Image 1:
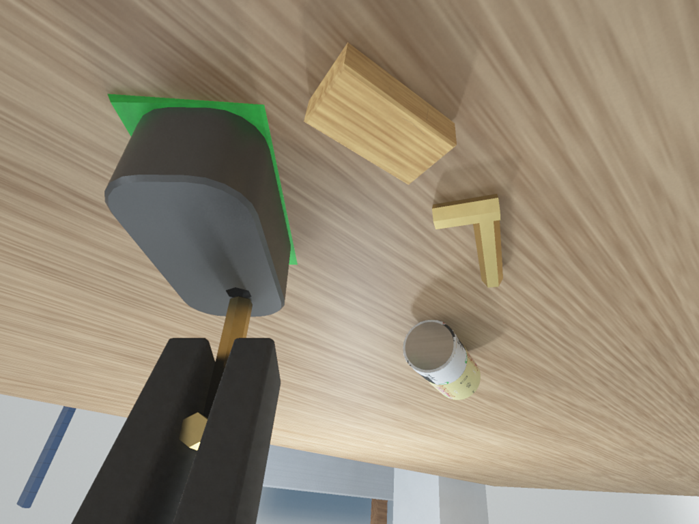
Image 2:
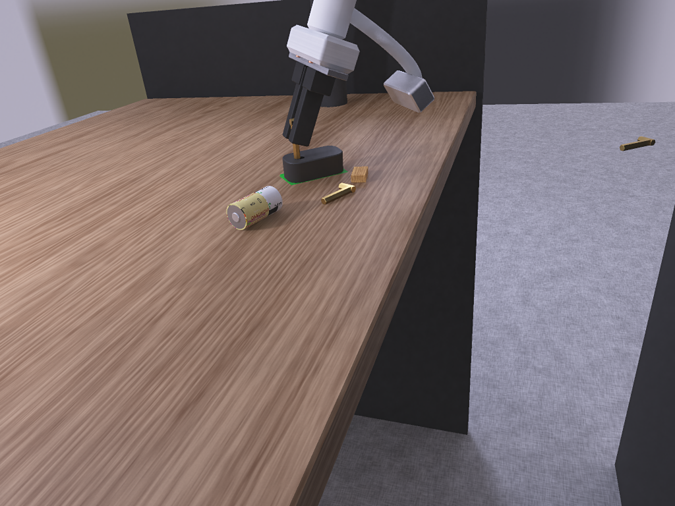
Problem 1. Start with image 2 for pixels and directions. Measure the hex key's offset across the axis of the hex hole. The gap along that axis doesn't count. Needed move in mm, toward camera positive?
-1.5 mm
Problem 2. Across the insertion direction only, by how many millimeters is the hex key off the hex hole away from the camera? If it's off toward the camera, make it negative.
-1.5 mm
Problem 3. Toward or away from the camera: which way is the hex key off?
Toward the camera
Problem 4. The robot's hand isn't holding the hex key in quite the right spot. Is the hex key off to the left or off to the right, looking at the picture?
It's off to the left.
